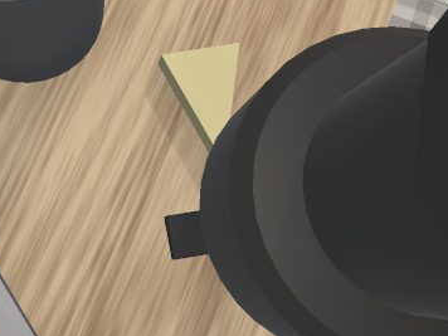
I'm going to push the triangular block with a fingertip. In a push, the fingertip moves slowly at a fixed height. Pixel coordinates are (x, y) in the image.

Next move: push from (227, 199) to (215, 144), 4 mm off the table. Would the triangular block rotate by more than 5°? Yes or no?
No
